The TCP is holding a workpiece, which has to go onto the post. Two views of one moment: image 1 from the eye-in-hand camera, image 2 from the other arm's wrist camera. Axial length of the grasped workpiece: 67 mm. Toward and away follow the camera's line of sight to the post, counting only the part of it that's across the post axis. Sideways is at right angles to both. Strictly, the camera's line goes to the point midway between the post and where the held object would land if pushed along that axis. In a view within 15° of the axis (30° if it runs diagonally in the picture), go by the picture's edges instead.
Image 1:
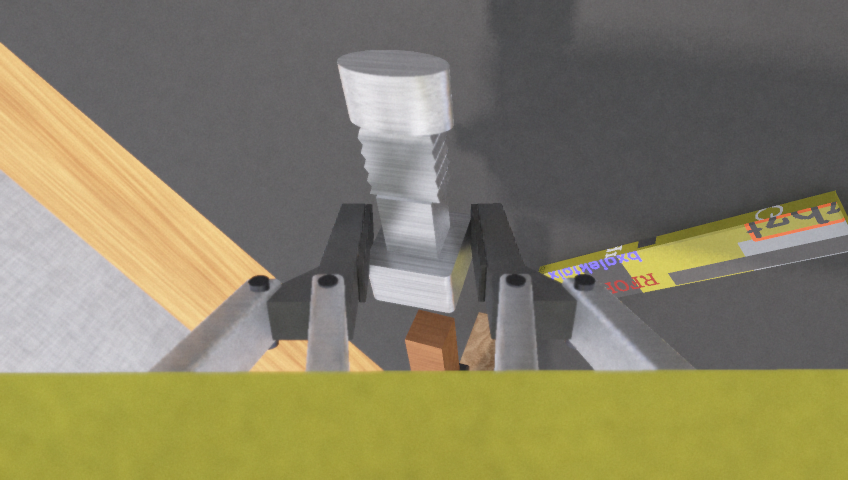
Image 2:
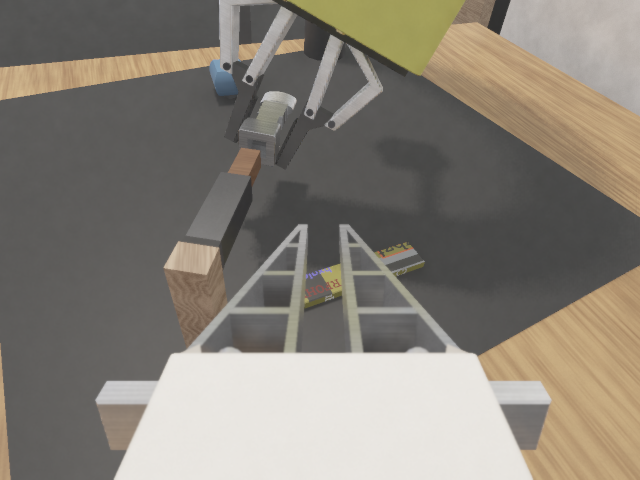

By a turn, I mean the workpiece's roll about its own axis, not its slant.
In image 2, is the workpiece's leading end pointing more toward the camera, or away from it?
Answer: Toward
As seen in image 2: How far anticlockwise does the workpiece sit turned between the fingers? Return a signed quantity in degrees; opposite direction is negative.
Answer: 17
